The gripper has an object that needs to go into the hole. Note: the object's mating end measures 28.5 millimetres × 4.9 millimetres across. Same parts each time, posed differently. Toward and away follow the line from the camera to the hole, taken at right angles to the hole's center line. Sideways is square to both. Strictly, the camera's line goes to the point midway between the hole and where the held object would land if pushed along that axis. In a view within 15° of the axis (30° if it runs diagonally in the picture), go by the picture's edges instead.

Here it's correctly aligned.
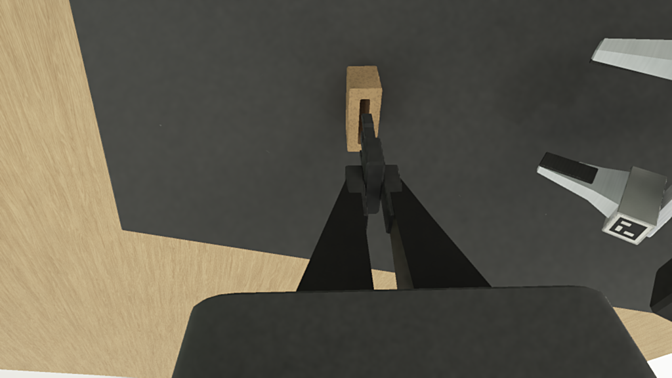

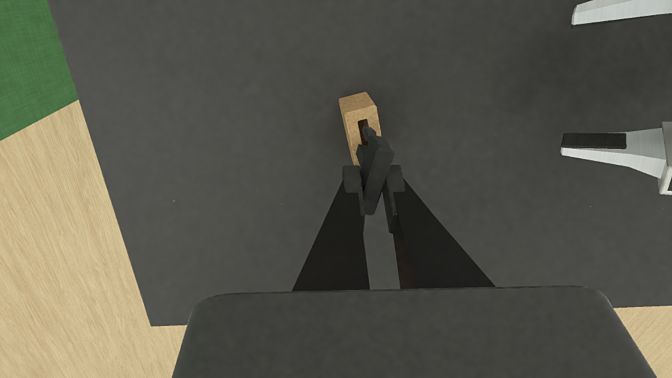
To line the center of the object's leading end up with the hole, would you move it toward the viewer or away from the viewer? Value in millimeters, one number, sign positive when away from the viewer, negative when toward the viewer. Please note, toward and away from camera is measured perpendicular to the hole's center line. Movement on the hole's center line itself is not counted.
-0.6
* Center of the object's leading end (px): (361, 149)
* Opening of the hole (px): (367, 144)
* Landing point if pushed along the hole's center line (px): (360, 148)
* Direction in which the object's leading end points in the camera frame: [-0.09, -0.48, 0.88]
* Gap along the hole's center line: 0.9 mm

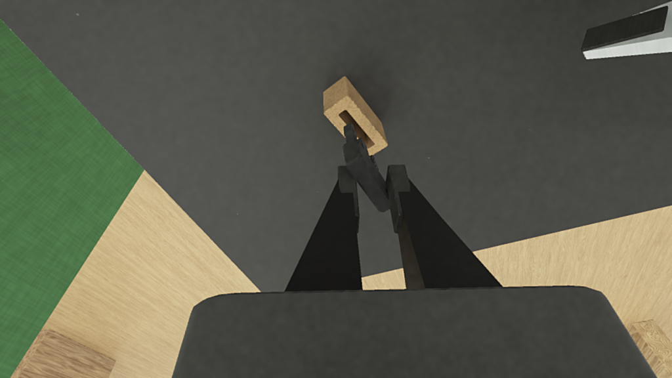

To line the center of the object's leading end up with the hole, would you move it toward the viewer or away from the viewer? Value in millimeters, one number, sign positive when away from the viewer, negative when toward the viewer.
+0.1
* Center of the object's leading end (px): (359, 143)
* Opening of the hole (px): (357, 130)
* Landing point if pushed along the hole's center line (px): (357, 129)
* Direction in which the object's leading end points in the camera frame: [-0.07, -0.58, 0.81]
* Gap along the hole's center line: 13.3 mm

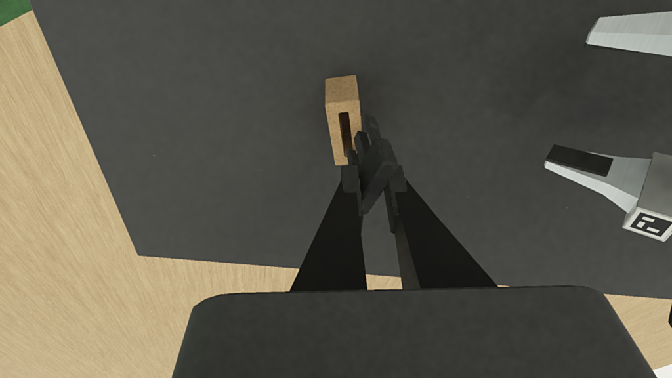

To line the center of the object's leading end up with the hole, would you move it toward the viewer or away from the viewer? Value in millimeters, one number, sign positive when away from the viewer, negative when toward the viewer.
+0.1
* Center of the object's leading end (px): (359, 135)
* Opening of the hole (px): (346, 135)
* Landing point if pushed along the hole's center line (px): (359, 134)
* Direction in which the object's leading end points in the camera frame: [-0.11, -0.71, 0.70]
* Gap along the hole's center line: 0.8 mm

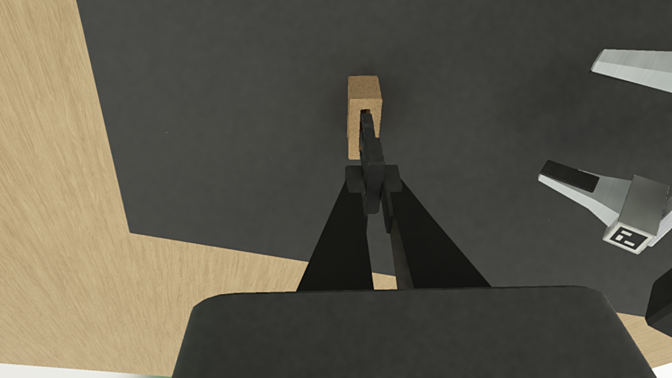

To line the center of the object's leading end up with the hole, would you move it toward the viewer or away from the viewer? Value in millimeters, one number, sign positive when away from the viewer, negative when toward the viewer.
+5.1
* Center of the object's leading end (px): (365, 134)
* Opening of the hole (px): (364, 132)
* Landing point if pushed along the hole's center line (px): (364, 124)
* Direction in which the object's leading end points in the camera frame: [-0.02, -0.72, 0.70]
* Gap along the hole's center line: 9.5 mm

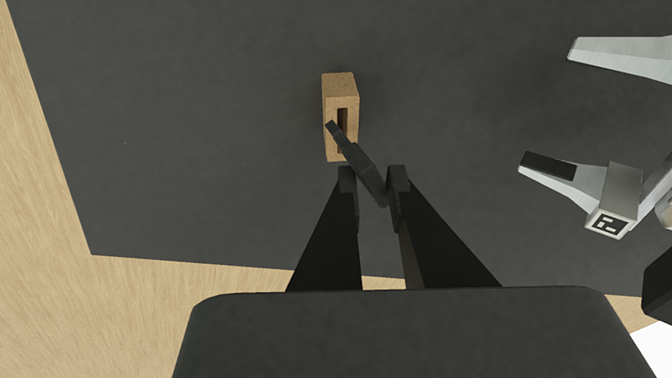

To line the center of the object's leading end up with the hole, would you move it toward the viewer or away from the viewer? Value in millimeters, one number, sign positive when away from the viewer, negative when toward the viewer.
-0.4
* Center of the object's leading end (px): (338, 138)
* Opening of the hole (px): (342, 132)
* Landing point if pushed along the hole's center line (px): (337, 133)
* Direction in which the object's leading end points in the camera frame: [-0.42, -0.65, 0.63]
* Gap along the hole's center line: 4.1 mm

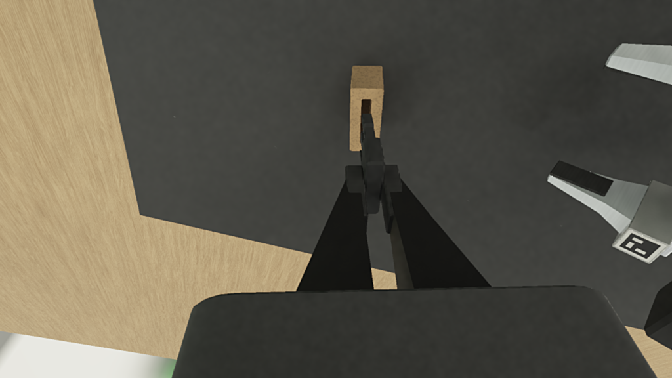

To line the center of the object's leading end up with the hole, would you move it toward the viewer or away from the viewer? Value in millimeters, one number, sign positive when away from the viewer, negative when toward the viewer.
+0.2
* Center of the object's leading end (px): (365, 134)
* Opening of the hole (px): (365, 122)
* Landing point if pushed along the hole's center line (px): (365, 122)
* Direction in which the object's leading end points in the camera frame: [-0.02, -0.72, 0.70]
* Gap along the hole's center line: 11.2 mm

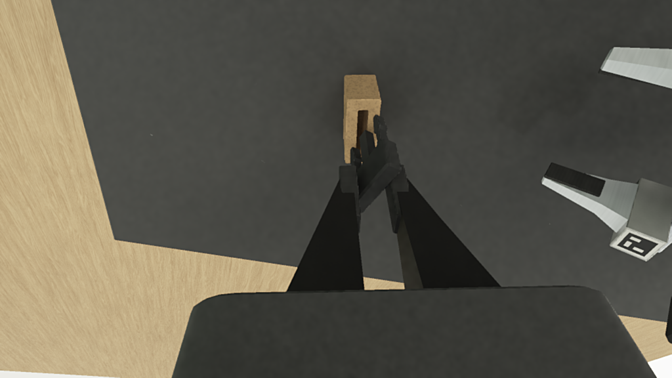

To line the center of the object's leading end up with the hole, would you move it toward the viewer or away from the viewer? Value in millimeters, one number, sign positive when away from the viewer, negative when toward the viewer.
-0.4
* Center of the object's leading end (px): (366, 134)
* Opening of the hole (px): (361, 134)
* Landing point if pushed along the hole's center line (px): (366, 134)
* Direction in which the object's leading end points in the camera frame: [-0.02, -0.72, 0.70]
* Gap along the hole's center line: 0.5 mm
